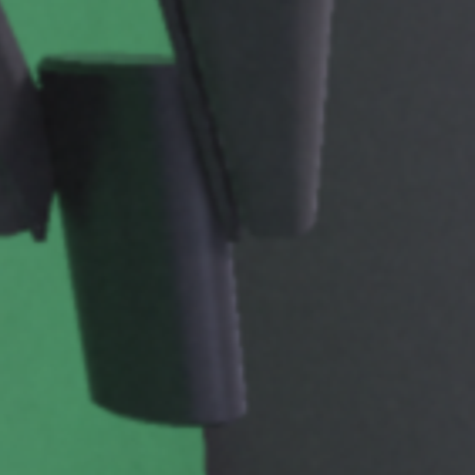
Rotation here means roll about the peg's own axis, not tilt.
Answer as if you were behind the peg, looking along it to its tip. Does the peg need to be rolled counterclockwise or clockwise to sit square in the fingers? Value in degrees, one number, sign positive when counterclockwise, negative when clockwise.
22
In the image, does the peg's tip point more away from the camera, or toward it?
away
